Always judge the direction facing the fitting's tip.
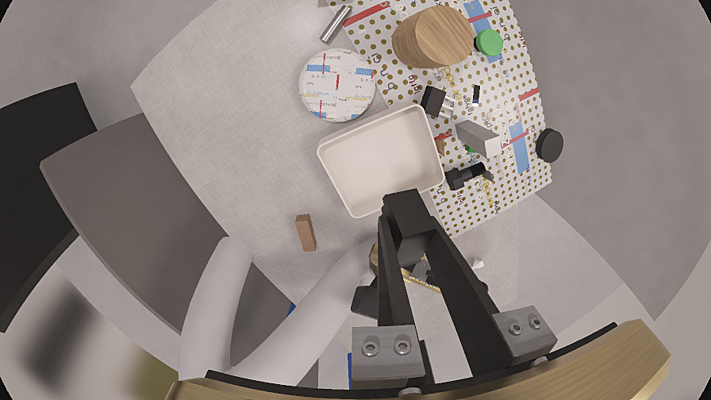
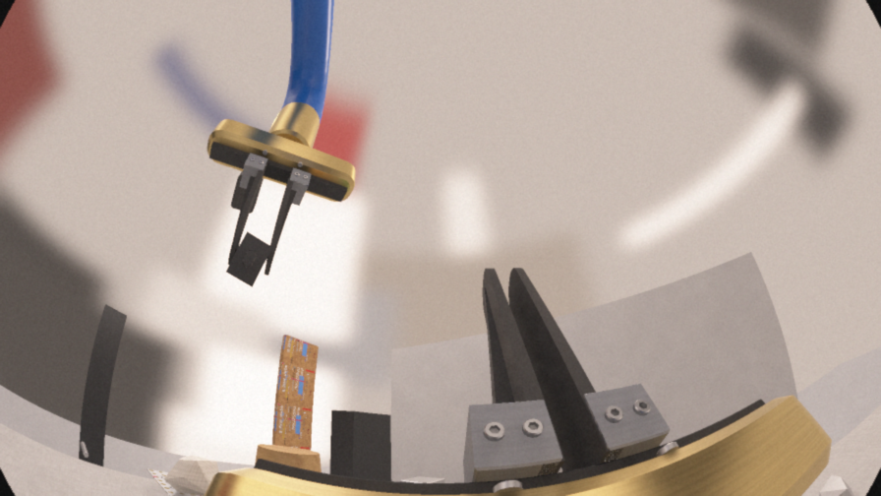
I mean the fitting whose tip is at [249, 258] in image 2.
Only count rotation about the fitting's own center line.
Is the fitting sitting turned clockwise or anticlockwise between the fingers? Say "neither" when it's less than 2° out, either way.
Clockwise
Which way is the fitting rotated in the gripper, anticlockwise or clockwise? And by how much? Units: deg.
Clockwise, 15°
